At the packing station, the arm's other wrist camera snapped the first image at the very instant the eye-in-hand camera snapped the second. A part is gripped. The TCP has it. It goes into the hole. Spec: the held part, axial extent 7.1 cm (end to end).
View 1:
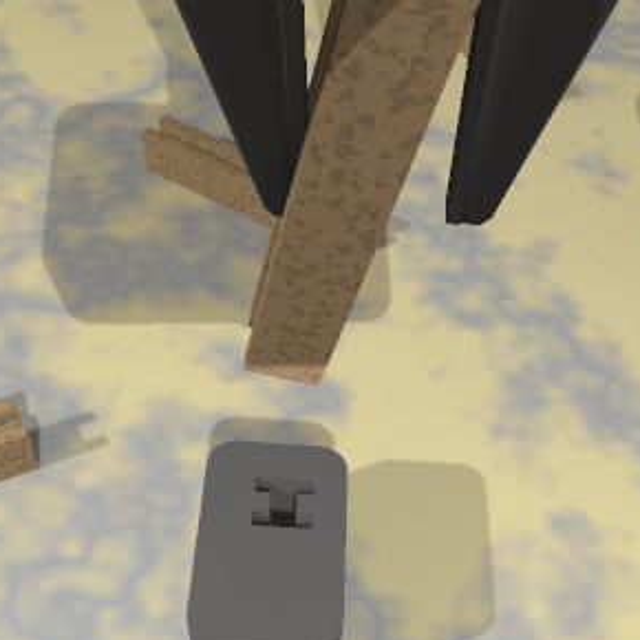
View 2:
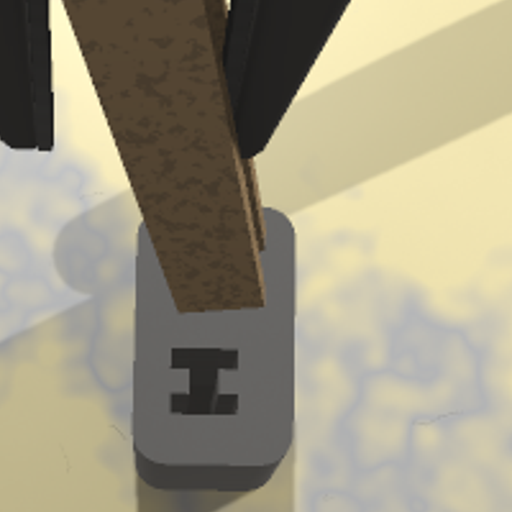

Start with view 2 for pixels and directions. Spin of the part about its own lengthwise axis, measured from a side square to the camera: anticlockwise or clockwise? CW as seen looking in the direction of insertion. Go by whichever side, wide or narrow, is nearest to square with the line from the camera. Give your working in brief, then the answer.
Across its tip, its midline runs from [180, 275] to [265, 268]
Square to the camera, that would run from [181, 284] to [264, 258]
So it's rolled about 15° clockwise
So: Clockwise
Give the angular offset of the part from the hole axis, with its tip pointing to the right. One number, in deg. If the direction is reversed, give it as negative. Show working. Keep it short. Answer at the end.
Tip at [222, 271]
30 mm back along its center line: [186, 135]
If it were straight, that would be at [241, 166]
The difference has a component of 60.0 px to the left
At about 8.96 px/mm, that's 60.0 / 8.96 = 6.7 mm
Its top leans asin(6.7 / 30) = 13° that way, so its tip points to the right
So: 13
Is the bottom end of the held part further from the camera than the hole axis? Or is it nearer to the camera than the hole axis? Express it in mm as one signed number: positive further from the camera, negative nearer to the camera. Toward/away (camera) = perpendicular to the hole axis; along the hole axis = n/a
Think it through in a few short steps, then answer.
View 2: tip at [222, 271], hole at [204, 381]
View 1: tip at [284, 348], hole at [283, 502]
Let g be the gap along the axis, d the offset away from view 2's camera, and s the offset to the right in view 2
s ≈ -0.3 mm
In view 2 it looks 15.2 mm out along the axis: 0.28 g + 0.96 d = 15.2
In view 1 it looks 24.4 mm out along the axis: 0.6 g - 0.79 d + 0.16 s = 24.4
Solving: g = 44.5 mm, d = 2.9 mm
So: 2.9
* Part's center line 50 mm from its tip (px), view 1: [378, 67]
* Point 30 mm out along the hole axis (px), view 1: [285, 400]
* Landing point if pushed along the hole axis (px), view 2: [205, 366]
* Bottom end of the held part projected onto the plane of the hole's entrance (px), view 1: [281, 513]
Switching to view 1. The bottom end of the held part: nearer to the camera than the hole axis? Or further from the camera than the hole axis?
Nearer
